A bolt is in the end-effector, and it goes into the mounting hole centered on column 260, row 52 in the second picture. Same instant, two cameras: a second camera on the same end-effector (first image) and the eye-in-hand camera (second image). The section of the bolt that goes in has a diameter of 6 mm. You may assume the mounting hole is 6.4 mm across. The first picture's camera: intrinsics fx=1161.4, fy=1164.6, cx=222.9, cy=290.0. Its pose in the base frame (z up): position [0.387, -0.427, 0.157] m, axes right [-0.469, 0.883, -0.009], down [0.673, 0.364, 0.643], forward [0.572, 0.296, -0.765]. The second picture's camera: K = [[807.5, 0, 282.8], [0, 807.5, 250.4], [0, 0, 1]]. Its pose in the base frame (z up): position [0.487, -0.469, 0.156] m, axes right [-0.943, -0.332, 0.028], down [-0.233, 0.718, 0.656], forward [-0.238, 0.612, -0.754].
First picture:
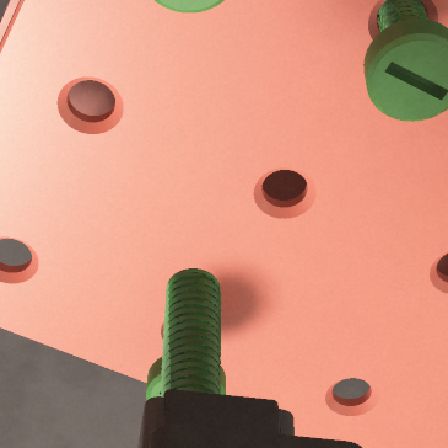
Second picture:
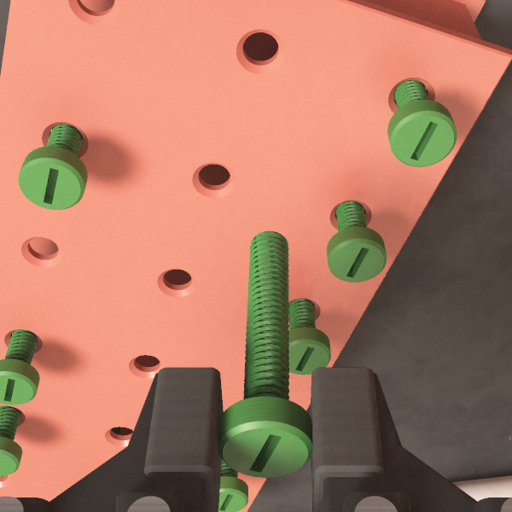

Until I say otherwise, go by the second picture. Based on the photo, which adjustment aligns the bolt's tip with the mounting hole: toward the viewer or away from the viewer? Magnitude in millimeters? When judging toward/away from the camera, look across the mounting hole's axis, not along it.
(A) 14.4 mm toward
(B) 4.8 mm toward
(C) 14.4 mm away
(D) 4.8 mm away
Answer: A
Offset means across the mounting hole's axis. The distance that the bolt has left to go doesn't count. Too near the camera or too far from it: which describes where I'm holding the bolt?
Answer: Too far from it.
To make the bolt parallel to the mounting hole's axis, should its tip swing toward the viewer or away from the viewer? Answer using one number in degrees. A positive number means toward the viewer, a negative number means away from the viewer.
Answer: -1
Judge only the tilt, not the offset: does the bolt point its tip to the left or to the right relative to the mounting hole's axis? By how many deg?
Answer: right, 2 deg
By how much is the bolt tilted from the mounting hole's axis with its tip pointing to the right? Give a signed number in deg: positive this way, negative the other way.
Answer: 2
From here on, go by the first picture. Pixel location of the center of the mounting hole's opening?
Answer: (90, 106)
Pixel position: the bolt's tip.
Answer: (193, 287)
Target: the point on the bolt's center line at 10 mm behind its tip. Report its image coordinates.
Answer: (191, 353)
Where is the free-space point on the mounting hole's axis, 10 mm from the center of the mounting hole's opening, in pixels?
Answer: (82, 148)
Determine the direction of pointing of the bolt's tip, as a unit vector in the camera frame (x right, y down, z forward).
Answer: [0.00, -0.67, 0.75]
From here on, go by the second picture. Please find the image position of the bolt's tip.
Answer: (269, 244)
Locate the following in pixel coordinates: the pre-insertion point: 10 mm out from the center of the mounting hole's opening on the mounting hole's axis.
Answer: (261, 80)
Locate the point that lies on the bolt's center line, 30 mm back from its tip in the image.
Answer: (266, 401)
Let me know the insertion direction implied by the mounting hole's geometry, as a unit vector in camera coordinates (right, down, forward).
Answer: [-0.03, -0.66, 0.75]
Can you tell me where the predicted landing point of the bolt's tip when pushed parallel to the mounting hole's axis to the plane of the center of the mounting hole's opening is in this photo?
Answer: (266, 122)
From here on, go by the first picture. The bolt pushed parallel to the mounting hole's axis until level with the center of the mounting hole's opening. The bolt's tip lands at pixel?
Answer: (201, 115)
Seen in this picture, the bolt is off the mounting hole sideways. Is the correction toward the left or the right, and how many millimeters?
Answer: Toward the left, 14.4 mm
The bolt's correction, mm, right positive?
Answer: -14.4 mm
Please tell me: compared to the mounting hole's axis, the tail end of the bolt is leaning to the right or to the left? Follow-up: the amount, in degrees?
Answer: right, 1 deg
